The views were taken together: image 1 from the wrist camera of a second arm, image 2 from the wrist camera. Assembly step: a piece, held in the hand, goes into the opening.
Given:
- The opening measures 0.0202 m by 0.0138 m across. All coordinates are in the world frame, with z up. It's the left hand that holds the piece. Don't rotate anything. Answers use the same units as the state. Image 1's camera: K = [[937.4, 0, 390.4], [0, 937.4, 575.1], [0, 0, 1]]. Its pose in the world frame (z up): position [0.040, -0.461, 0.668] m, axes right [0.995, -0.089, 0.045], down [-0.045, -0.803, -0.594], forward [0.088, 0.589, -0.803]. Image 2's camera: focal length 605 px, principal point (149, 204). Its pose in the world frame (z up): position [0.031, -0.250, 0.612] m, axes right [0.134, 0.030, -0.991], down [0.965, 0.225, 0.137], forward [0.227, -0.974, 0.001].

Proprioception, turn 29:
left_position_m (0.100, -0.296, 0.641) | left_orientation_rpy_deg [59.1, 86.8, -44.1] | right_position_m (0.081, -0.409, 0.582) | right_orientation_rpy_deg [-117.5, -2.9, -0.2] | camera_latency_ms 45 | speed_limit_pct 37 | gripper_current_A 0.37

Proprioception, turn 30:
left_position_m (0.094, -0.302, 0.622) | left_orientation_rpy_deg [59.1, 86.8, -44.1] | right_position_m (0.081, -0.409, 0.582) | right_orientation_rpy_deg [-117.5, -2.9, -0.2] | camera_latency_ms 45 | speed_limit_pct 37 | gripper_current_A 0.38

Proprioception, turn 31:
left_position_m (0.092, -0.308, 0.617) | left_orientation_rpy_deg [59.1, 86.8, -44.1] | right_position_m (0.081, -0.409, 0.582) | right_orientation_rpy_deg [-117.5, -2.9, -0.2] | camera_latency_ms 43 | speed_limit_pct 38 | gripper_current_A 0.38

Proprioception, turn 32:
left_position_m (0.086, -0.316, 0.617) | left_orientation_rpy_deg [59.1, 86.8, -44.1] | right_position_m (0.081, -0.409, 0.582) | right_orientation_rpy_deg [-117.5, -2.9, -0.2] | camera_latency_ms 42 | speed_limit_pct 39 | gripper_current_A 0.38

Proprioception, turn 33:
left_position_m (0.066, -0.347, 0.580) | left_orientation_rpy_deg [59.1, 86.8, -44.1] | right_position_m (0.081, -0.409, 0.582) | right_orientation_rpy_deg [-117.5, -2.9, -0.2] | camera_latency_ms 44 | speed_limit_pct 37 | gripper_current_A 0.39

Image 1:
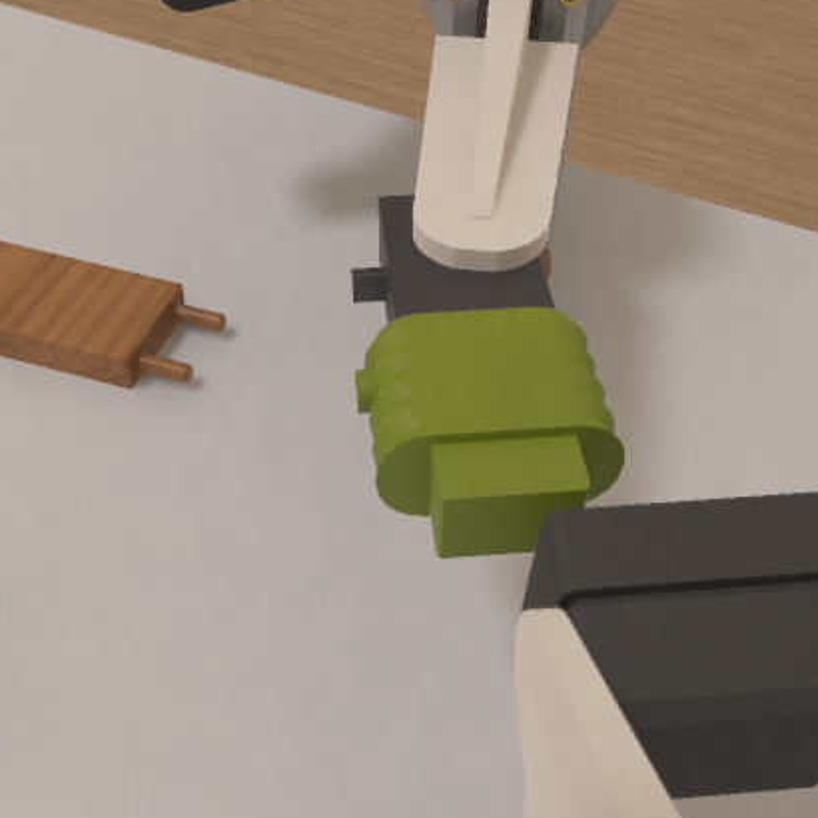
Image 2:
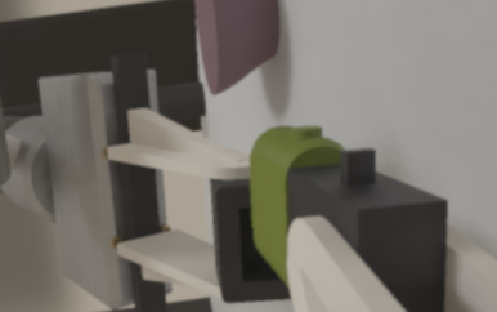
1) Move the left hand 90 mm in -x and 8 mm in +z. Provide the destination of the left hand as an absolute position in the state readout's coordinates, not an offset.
(-0.024, -0.347, 0.588)
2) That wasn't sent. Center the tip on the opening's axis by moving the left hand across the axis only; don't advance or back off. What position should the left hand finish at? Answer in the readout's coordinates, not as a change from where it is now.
(0.082, -0.347, 0.582)
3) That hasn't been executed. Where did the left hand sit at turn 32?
(0.086, -0.316, 0.617)
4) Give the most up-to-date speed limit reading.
37%
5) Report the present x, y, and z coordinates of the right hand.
(0.081, -0.409, 0.582)
